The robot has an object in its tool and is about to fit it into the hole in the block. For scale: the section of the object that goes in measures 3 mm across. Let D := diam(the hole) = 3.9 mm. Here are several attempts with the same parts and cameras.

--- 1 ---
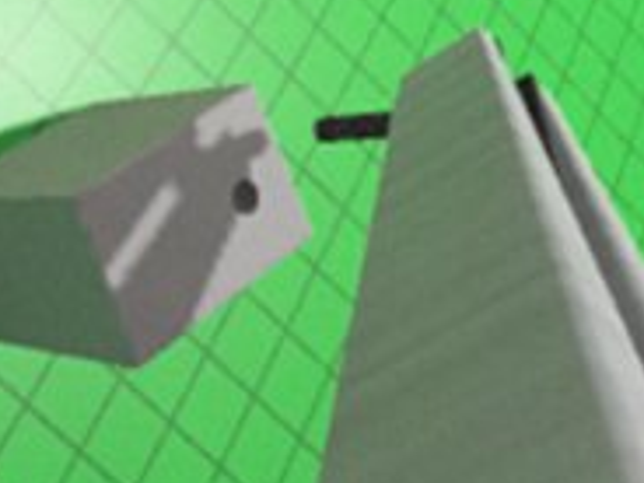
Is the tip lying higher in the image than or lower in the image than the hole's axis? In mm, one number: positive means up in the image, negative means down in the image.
6.8

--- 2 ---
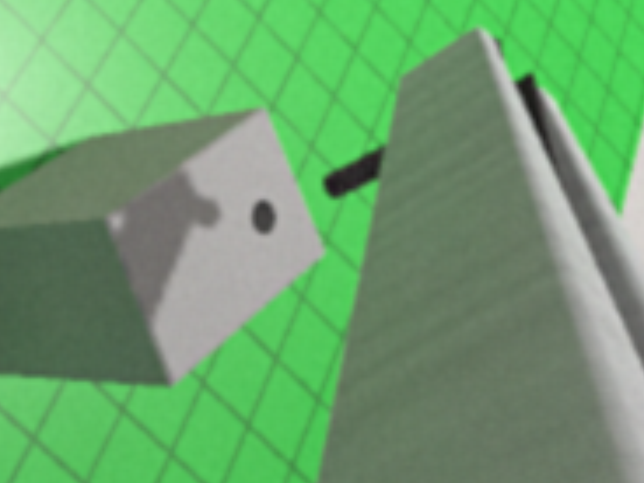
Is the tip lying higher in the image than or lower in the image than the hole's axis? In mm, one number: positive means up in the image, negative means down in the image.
2.6

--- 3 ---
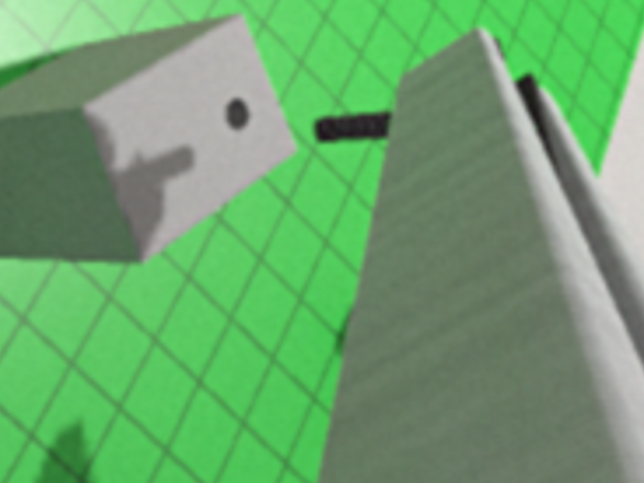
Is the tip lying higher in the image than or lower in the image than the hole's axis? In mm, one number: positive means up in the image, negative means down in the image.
-2.6
